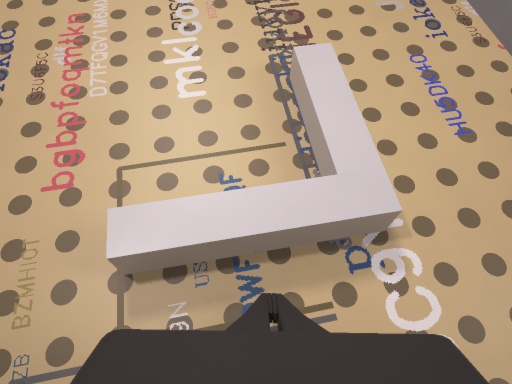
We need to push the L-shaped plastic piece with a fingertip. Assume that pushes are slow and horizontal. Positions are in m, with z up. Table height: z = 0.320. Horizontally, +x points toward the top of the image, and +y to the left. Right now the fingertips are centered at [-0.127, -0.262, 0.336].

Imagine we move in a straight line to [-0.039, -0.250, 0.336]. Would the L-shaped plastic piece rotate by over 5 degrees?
Yes.

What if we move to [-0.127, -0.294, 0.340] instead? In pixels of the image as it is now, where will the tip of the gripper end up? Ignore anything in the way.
[334, 296]

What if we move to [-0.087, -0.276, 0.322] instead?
[290, 236]

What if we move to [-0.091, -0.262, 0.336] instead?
[269, 231]
